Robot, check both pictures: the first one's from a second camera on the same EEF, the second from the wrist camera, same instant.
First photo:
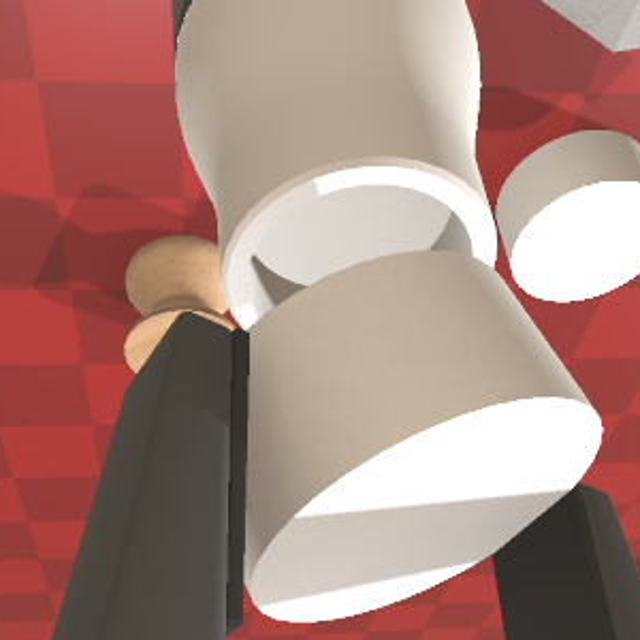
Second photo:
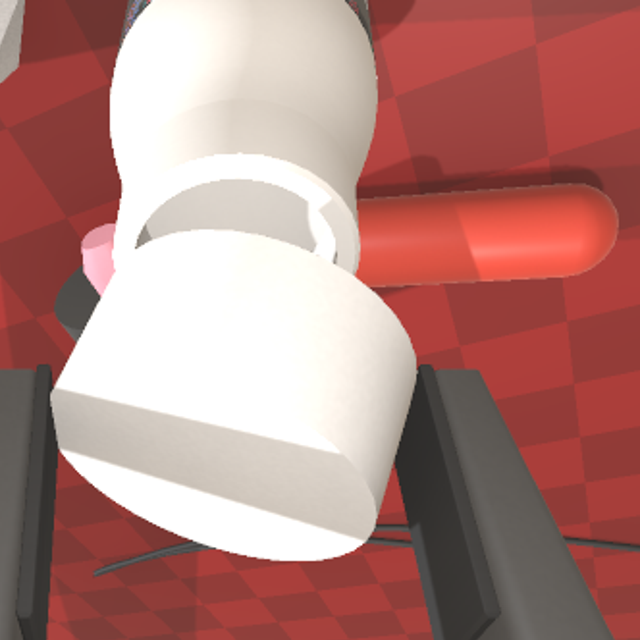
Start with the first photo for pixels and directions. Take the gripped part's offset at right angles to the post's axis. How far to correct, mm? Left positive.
-2.9 mm
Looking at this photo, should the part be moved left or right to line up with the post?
It should be moved right.
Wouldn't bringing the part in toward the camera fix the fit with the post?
No
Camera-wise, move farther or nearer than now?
Farther
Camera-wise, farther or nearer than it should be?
Nearer
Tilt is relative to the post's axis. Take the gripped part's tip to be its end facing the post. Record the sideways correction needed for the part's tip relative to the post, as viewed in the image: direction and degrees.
Right, 17°
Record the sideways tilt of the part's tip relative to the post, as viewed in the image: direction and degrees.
Left, 17°
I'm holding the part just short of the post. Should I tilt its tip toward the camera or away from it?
Away from the camera.
